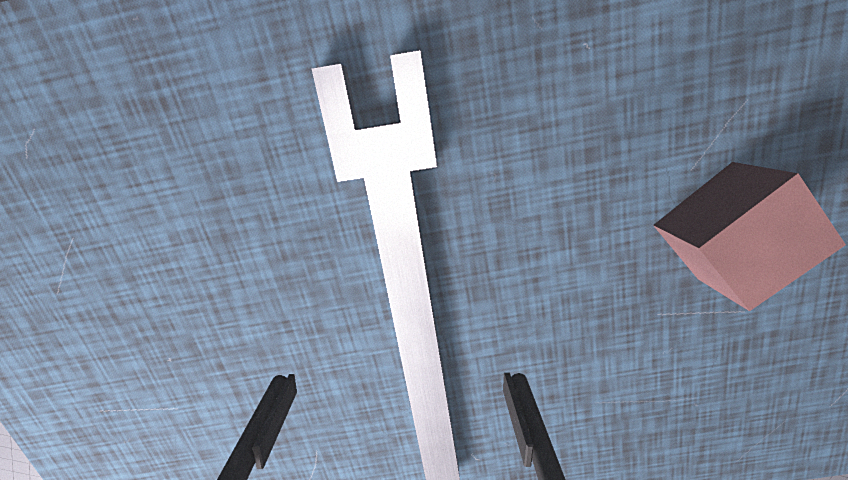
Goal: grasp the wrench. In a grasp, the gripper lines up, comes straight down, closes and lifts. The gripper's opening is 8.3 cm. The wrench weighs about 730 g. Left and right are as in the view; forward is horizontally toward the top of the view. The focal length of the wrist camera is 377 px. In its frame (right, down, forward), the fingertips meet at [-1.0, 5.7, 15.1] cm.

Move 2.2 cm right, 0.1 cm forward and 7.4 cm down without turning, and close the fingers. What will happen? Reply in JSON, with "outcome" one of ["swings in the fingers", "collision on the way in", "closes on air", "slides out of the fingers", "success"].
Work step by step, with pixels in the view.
Open fingertips: [373, 293] and [514, 292]
Their height above the table: 0.3 cm
Way in: clear.
The fingers overlap it by 1.1 cm from their tips.
Width at the pads: 2.3 cm
Once gripped, the pads press on it about 5° from head-on.
Weight: about 730 g
Center of mass: [410, 294], 0.2 cm horizontally from the middle of where it's gripped
The pads can hold that.
Answer: {"outcome": "success"}

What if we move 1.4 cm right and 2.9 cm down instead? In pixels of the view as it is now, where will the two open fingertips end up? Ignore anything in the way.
[344, 339] and [519, 338]

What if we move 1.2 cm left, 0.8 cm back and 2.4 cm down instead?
[289, 360] and [466, 358]
